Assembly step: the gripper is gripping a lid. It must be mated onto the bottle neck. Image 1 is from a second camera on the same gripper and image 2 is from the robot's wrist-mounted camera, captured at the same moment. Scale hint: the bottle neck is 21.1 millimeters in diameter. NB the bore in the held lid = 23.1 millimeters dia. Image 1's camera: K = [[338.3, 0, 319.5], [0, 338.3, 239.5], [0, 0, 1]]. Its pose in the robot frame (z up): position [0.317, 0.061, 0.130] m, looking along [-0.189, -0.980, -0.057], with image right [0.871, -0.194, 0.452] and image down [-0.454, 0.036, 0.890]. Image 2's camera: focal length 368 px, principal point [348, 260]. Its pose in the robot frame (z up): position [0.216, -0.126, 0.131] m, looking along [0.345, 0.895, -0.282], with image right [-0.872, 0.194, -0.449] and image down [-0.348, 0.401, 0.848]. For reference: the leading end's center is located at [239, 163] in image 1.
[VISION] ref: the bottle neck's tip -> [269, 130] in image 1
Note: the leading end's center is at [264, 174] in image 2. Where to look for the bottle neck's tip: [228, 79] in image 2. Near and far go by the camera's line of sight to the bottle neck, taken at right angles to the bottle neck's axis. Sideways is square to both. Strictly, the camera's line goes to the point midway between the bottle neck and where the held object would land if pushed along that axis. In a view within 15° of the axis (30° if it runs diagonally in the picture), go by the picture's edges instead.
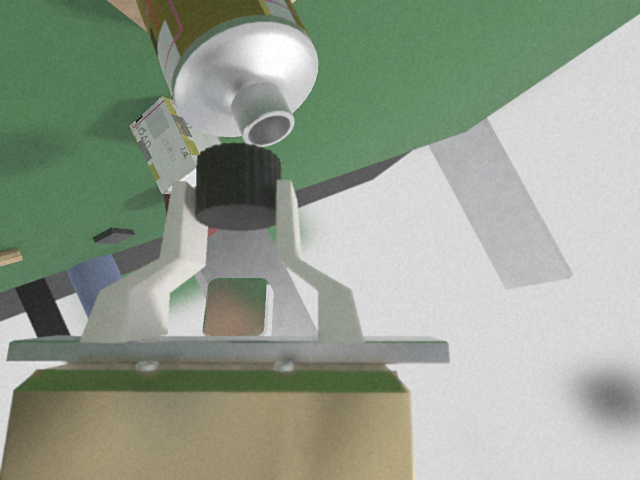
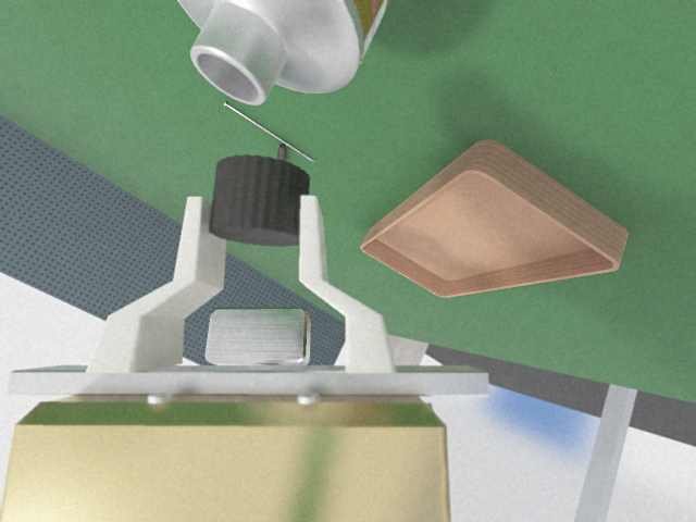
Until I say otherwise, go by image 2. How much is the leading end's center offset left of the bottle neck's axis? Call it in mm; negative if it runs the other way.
-19
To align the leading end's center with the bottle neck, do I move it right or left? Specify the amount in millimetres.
Left, 19 mm
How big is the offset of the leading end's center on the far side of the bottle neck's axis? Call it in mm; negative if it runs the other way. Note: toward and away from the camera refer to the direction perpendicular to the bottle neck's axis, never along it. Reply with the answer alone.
+6
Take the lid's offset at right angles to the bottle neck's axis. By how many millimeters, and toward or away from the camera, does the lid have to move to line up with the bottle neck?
6 mm toward the camera.
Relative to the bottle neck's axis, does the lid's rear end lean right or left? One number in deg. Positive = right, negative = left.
+18
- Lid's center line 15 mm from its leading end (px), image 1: [240, 206]
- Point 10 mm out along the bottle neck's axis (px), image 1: [279, 152]
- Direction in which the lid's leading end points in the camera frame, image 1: [-0.07, -0.97, 0.24]
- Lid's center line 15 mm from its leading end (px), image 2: [259, 223]
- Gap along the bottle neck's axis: 16 mm
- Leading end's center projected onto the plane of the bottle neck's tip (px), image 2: [287, 127]
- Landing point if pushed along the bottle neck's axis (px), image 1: [223, 123]
